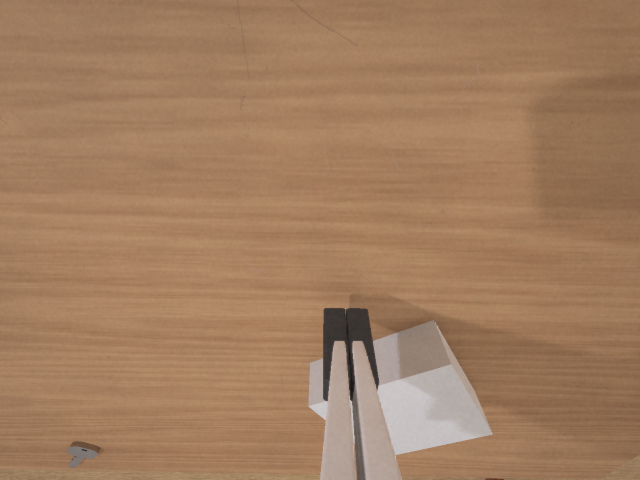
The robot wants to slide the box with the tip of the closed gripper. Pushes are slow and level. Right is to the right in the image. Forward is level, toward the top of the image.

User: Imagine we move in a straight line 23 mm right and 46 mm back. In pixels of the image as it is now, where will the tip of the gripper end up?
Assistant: (387, 381)

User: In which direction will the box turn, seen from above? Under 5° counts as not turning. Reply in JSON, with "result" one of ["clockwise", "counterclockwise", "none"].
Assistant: {"result": "none"}

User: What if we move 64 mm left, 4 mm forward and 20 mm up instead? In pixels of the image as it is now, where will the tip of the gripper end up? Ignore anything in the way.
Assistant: (162, 354)

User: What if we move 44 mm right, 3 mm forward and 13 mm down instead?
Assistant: (445, 292)

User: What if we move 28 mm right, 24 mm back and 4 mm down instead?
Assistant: (401, 345)
